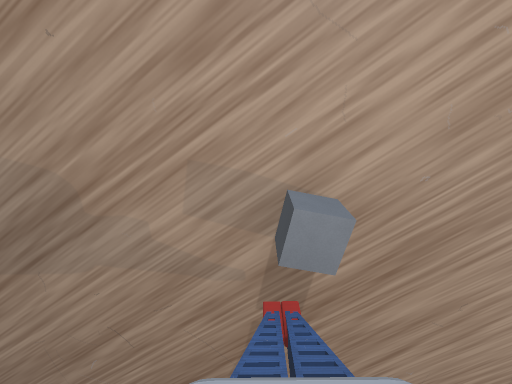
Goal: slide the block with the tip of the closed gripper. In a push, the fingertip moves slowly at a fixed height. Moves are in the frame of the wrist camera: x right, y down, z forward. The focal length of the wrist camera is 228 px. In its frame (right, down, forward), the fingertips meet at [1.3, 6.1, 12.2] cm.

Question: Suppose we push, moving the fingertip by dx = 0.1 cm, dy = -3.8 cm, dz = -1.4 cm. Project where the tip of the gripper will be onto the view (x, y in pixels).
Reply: [285, 239]

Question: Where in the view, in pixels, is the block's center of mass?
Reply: [310, 230]

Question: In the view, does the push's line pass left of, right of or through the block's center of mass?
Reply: Left of it

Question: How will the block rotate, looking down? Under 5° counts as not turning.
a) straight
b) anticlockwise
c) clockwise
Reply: c
